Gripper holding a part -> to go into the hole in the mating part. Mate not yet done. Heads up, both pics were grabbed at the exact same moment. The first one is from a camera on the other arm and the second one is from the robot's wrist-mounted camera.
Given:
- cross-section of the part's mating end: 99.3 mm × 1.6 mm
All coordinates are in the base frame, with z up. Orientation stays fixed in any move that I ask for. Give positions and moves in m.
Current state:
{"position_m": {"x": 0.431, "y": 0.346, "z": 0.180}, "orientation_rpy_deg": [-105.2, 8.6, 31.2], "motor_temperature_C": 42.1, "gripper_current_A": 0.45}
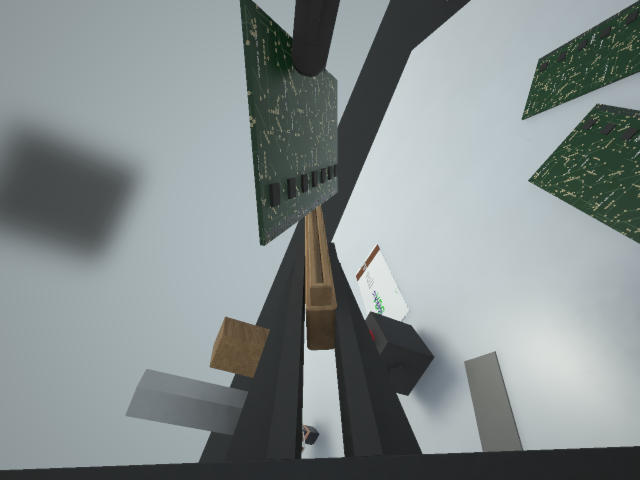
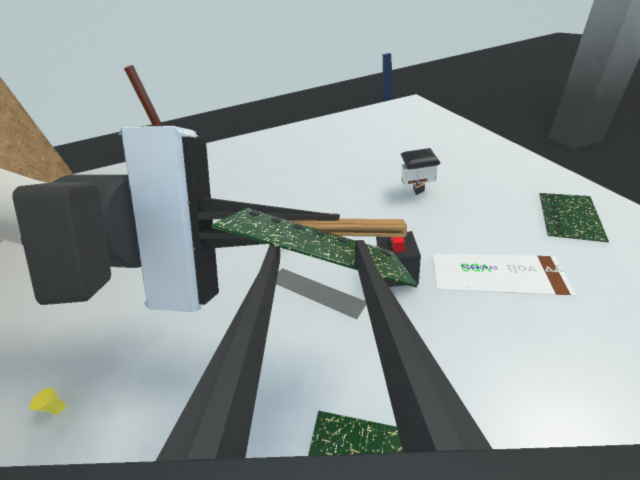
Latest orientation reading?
[-105.2, 8.6, 31.2]

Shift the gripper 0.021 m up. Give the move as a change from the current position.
{"x": 0.000, "y": 0.000, "z": 0.021}
